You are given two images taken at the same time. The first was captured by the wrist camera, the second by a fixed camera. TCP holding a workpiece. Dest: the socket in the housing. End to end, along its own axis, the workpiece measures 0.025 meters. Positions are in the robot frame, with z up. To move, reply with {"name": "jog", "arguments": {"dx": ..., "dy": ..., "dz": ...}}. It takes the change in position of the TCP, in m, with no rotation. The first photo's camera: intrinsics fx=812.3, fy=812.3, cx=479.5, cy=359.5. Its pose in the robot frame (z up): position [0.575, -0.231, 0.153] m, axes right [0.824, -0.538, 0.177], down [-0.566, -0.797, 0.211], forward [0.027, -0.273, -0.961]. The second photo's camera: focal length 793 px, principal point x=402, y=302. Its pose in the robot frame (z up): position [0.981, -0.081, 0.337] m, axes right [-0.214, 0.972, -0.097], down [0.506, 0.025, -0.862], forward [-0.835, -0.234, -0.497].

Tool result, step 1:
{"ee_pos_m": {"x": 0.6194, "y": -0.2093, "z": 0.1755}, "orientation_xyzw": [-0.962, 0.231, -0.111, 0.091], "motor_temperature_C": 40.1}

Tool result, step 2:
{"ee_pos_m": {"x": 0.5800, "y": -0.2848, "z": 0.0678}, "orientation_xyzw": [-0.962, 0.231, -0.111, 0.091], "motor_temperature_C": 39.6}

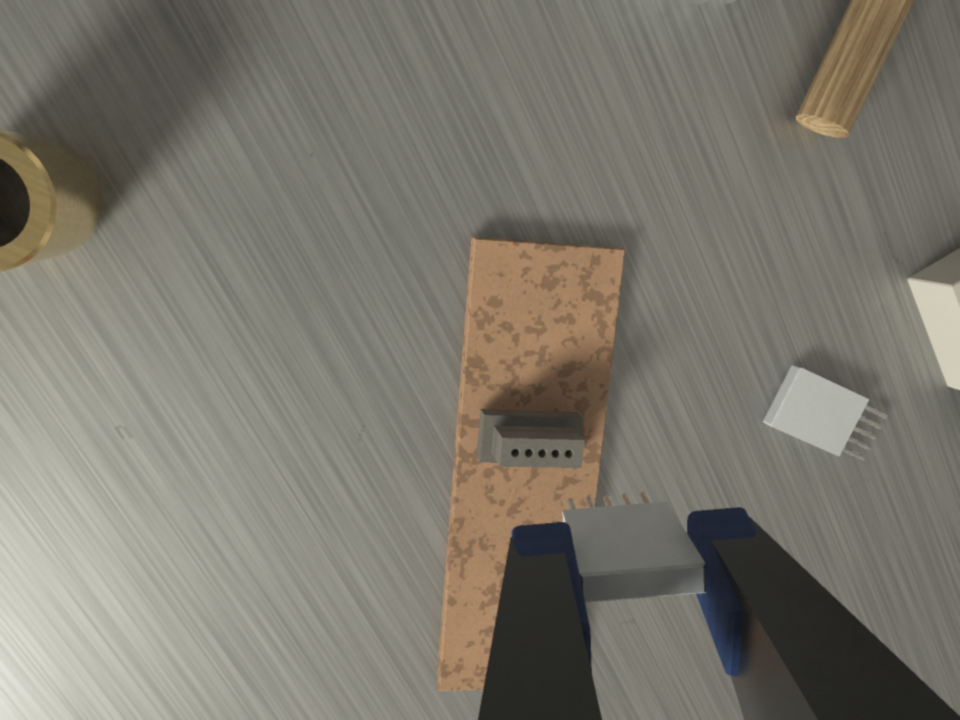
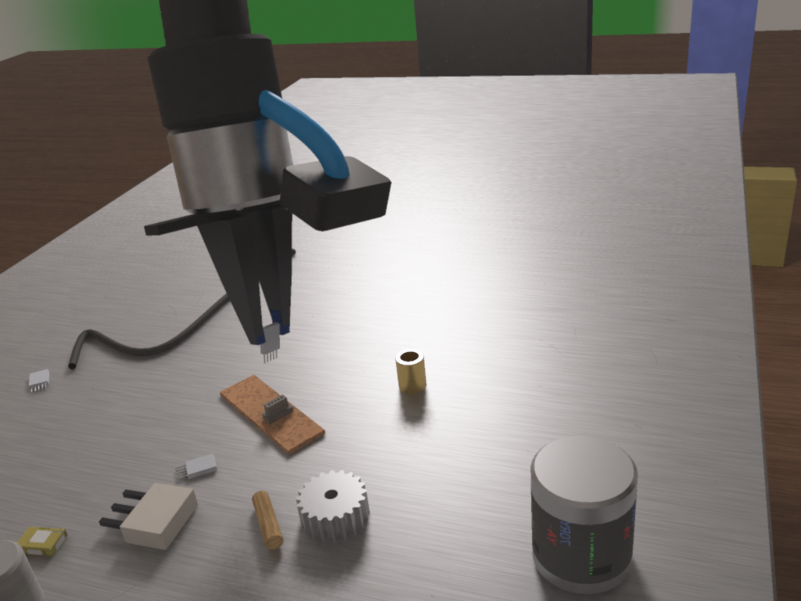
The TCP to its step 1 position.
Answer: {"name": "jog", "arguments": {"dx": 0.0394, "dy": 0.0755, "dz": 0.1077}}
